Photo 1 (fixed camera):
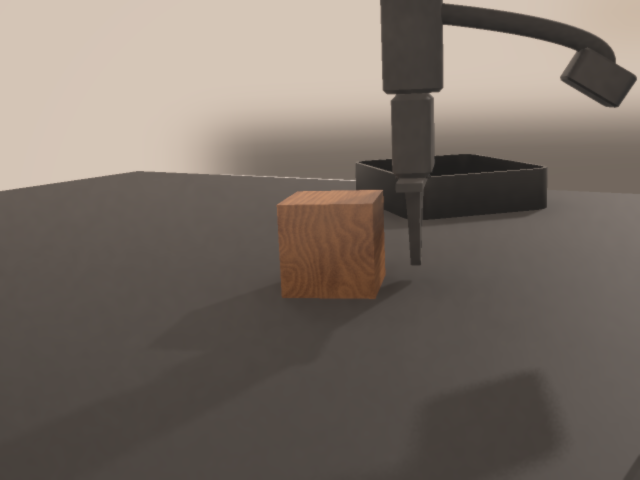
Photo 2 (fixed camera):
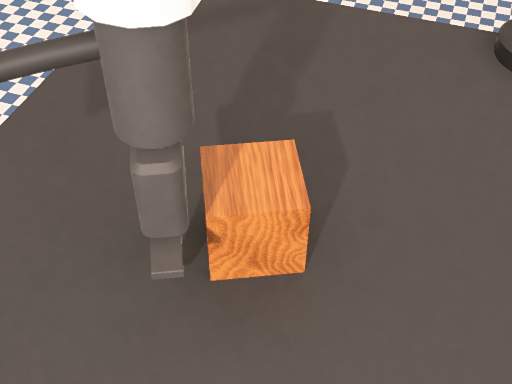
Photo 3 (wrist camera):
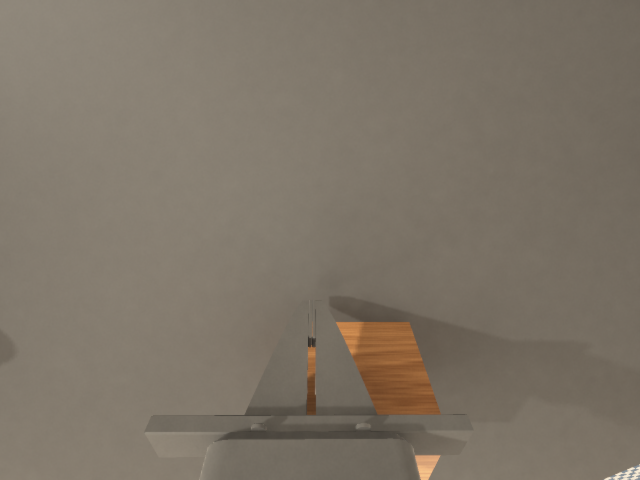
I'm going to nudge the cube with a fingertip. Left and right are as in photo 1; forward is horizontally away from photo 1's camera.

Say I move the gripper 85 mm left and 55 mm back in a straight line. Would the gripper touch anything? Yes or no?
Yes
